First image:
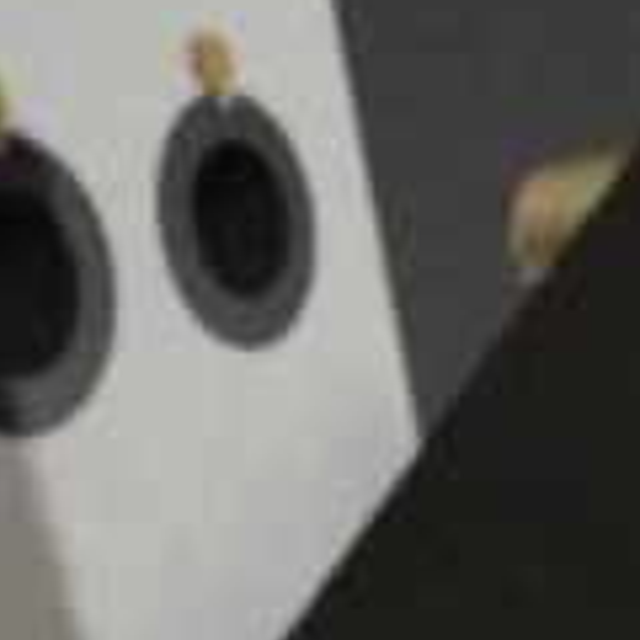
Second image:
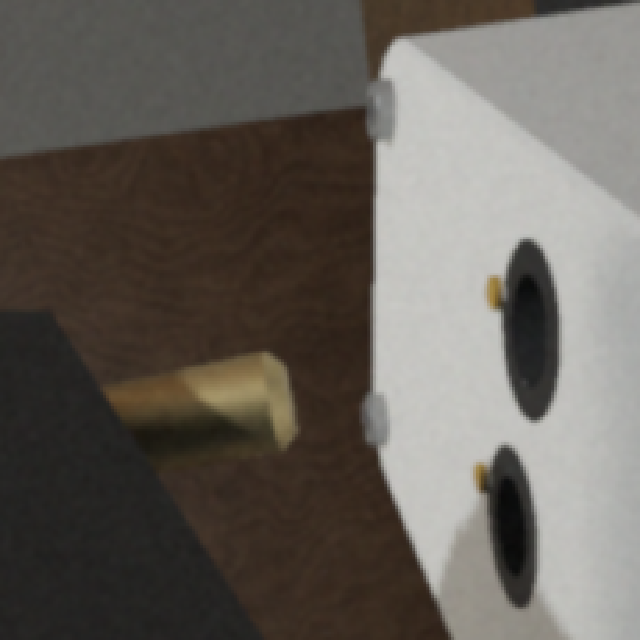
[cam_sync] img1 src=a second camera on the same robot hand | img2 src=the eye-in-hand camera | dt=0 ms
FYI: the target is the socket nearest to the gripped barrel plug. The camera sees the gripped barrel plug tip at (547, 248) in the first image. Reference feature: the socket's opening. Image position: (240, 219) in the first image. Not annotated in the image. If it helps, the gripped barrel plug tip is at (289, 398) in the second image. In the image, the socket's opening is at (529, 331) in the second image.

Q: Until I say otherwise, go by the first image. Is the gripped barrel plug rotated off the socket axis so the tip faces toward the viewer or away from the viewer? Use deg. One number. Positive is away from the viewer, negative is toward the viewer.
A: 10

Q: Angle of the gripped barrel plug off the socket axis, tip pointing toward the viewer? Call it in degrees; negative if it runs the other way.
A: -10

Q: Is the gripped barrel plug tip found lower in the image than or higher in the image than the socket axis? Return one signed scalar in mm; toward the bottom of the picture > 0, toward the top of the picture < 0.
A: 2.4

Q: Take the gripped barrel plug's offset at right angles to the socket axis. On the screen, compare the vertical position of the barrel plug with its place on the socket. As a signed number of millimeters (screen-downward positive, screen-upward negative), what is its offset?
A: +2.4 mm

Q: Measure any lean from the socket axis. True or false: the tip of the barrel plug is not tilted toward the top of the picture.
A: True

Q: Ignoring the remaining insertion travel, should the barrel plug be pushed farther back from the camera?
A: Yes.

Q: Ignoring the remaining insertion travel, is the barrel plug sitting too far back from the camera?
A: No.
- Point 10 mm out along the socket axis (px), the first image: (485, 187)
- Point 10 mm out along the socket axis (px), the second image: (334, 351)
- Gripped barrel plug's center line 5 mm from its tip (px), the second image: (197, 416)
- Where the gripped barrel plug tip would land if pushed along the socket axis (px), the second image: (540, 373)
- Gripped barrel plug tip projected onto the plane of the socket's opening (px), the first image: (230, 287)

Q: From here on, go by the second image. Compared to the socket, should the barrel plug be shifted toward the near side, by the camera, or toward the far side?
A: Toward the far side, 1.4 mm.

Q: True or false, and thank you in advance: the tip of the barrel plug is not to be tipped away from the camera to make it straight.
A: False

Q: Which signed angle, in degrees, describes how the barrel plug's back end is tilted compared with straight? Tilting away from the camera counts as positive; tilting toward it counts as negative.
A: +10°
